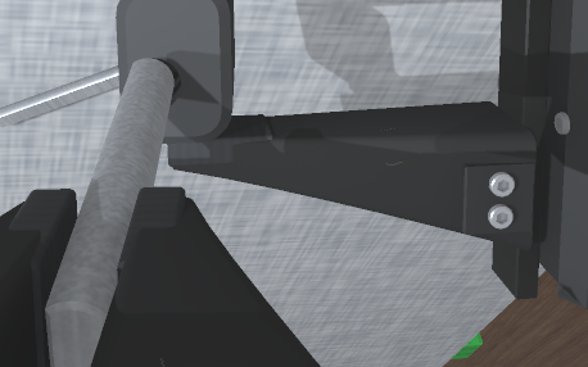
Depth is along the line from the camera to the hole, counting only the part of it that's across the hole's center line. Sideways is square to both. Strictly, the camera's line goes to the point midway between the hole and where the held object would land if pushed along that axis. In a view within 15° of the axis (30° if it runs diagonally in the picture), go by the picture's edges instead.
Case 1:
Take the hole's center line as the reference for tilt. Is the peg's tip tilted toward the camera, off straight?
Yes.
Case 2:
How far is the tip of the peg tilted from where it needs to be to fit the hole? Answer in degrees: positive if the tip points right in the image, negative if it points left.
-2°
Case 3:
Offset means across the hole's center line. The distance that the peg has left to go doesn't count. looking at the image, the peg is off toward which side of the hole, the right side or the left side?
the left side
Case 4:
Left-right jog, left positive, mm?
-1 mm
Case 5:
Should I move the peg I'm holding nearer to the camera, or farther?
I should move it farther.
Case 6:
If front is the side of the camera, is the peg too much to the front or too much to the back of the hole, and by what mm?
Too much to the front, 2 mm.
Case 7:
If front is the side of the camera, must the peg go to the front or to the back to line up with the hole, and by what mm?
To the back, 2 mm.
